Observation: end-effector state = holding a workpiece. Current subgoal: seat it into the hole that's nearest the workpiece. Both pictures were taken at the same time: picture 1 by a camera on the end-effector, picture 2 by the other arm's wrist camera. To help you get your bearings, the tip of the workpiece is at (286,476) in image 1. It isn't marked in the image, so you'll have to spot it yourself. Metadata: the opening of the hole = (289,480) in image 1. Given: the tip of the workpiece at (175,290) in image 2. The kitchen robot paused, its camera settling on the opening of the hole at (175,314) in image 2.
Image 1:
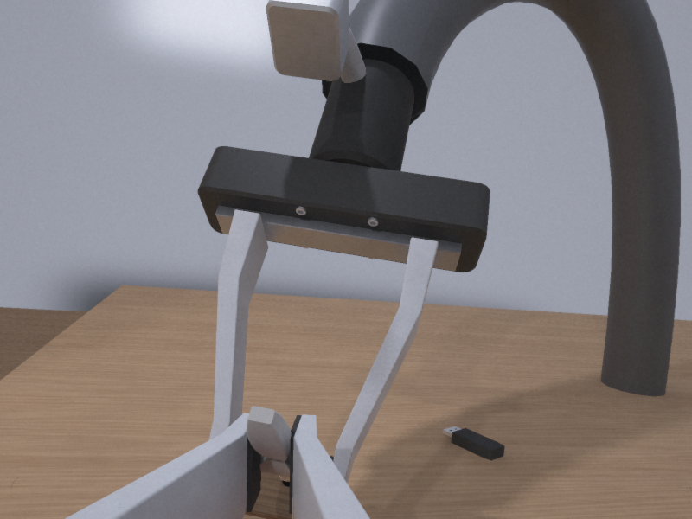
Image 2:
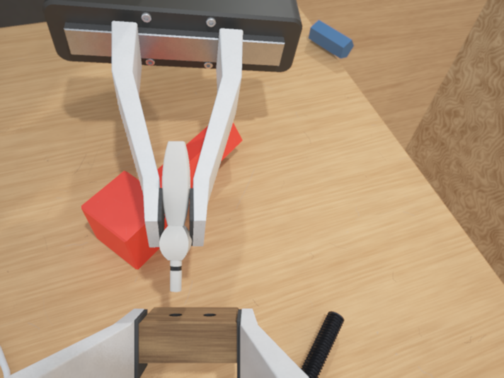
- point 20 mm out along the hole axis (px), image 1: (283,470)
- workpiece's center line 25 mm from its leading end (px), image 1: (278,455)
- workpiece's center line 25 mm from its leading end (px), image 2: (176,230)
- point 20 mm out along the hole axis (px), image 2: (175,266)
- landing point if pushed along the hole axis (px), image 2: (175,314)
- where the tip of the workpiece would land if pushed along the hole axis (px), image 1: (289,480)
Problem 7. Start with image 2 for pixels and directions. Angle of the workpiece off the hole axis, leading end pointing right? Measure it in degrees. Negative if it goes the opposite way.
0
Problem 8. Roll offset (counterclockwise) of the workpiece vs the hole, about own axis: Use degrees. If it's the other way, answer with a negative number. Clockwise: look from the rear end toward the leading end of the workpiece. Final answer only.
0
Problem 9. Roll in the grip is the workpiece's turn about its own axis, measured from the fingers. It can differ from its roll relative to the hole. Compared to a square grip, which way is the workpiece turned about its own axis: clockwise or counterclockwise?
clockwise
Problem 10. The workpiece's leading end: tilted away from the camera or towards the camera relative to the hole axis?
away
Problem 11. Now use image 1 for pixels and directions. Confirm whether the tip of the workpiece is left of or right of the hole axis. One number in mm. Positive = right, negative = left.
0.0
